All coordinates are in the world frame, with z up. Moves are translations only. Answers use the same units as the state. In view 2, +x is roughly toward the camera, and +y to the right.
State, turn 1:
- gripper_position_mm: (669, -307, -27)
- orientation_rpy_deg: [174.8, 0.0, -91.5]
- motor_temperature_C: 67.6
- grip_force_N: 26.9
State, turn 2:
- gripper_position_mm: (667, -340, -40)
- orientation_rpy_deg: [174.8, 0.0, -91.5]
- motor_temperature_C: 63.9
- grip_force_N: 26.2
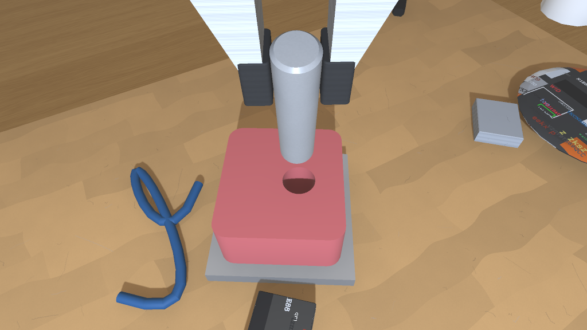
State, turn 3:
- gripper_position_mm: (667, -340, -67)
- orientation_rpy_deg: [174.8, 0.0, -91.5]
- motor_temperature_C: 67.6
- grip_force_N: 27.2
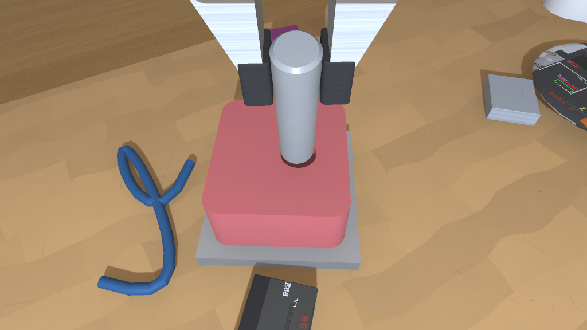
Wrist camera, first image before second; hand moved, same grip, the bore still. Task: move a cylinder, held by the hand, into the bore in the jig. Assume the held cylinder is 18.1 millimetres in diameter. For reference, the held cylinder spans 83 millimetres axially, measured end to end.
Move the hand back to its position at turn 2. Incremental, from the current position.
(0, 0, 27)
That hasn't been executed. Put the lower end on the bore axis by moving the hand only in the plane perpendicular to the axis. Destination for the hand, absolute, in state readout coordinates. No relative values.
(663, -339, -67)
